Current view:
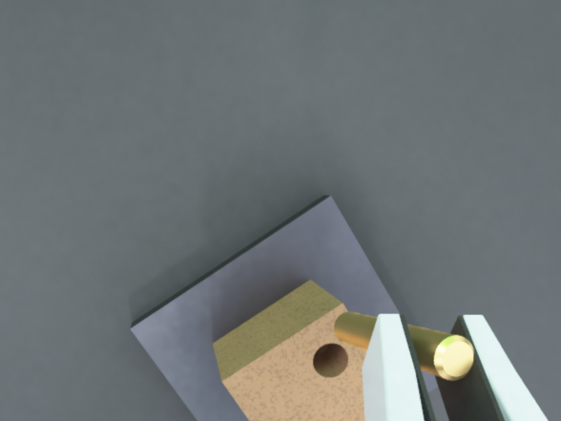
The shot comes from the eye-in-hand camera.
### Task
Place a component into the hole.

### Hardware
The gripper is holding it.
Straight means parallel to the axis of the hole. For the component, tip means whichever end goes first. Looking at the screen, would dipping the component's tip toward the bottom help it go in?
No

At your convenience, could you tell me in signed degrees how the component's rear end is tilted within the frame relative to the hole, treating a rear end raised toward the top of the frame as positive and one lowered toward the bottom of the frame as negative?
+7°

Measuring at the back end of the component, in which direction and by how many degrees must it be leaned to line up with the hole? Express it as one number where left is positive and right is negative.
+8°

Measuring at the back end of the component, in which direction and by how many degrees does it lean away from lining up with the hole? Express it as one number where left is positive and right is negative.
-8°

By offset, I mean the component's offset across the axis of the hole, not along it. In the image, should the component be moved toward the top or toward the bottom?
Bottom

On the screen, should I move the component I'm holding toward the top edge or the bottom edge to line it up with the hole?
bottom

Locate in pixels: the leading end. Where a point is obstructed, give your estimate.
(347, 326)

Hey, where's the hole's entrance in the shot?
(330, 360)

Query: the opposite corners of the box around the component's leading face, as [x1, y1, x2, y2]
[335, 314, 358, 339]

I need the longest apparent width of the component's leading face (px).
25

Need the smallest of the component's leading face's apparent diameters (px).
23

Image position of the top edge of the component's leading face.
(347, 314)

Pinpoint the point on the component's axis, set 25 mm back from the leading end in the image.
(388, 339)

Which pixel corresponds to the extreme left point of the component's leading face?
(335, 327)

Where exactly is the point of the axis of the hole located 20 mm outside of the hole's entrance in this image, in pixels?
(348, 381)

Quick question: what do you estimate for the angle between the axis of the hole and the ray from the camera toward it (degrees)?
24

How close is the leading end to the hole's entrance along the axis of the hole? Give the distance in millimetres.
14.2 mm

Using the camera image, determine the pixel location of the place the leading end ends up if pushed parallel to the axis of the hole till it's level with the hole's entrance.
(334, 315)

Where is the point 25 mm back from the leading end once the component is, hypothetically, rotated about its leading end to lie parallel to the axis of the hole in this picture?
(375, 351)
